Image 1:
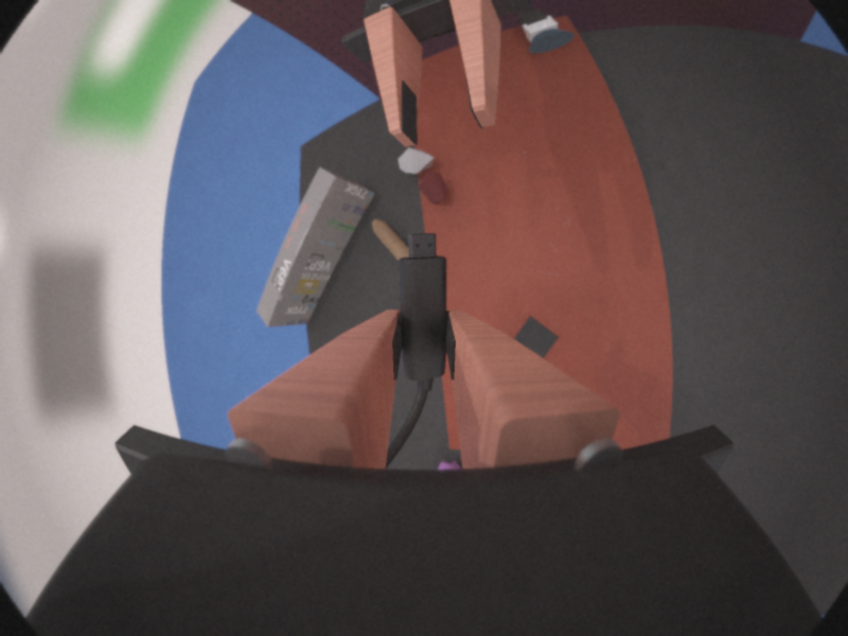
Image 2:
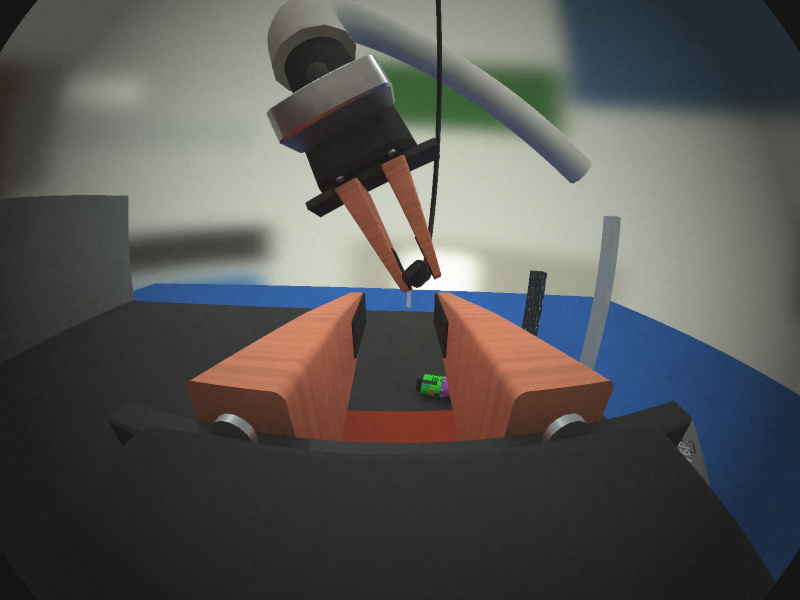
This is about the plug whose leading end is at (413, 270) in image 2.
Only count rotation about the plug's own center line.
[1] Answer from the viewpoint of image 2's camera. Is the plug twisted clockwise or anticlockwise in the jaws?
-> Anticlockwise

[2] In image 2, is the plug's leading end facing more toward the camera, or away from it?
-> Toward
